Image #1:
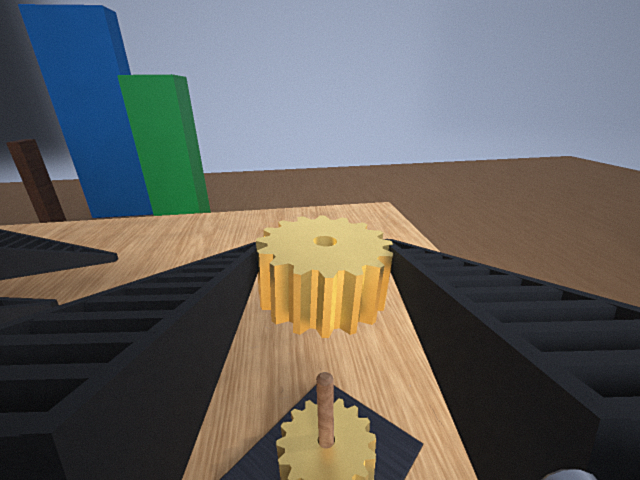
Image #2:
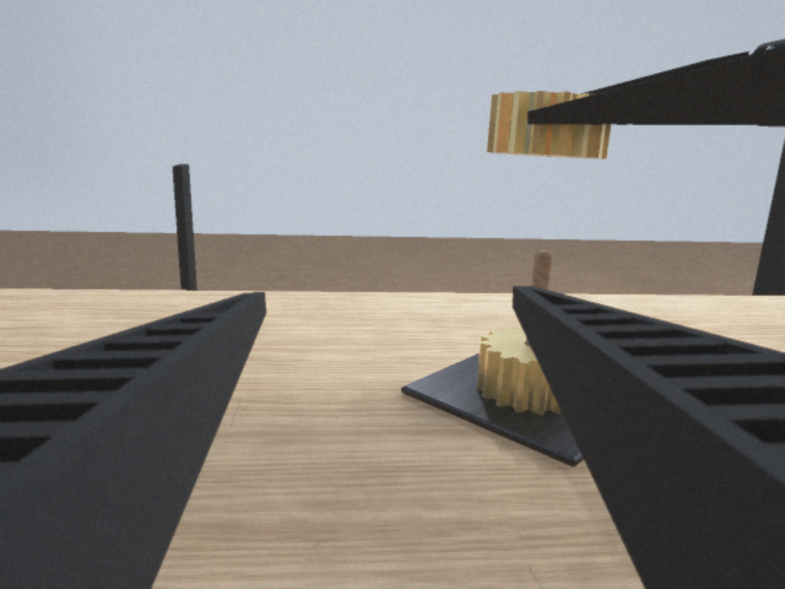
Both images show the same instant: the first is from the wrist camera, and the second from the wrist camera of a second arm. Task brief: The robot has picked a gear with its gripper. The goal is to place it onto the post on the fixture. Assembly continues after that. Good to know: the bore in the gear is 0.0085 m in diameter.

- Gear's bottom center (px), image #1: (322, 293)
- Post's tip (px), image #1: (324, 376)
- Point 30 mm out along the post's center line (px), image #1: (323, 319)
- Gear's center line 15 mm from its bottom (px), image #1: (324, 259)
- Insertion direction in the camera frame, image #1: [0.02, 0.90, 0.43]
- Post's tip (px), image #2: (543, 251)
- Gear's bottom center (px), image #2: (545, 155)
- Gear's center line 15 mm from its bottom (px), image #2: (549, 117)
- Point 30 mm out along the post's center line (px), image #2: (551, 180)
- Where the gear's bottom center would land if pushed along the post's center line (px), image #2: (535, 251)
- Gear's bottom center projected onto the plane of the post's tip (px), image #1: (324, 369)
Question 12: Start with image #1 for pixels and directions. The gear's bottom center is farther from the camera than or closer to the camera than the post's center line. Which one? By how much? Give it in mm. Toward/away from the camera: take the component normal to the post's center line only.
3.4 mm farther
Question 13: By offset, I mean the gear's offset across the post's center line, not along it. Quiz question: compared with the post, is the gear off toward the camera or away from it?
Away from it
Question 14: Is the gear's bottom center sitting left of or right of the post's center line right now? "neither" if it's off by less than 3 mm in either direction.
neither
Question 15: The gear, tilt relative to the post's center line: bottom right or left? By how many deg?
4° left
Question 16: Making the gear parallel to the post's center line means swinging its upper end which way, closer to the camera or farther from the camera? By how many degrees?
1° farther
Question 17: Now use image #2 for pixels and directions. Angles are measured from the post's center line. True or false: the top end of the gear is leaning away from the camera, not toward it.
True
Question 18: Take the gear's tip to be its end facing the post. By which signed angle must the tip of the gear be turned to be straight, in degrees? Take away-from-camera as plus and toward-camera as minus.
+4°
